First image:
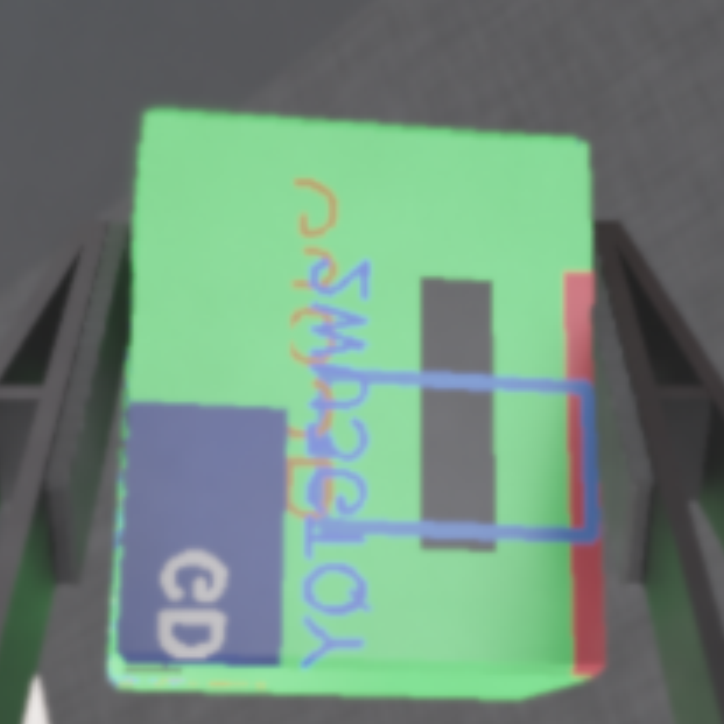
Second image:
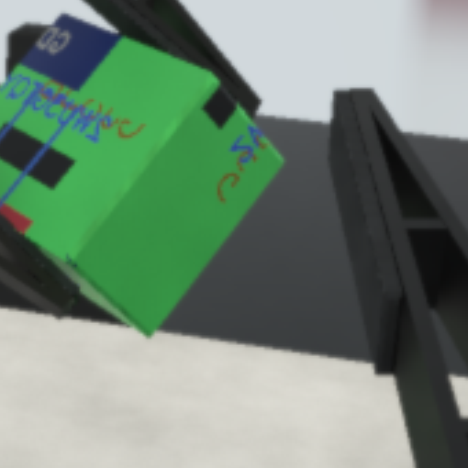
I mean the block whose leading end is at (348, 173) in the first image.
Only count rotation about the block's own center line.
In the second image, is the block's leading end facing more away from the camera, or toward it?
toward

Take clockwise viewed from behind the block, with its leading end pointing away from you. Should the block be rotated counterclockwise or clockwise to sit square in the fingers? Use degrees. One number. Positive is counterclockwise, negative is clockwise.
9

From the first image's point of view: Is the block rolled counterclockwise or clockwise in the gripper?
clockwise
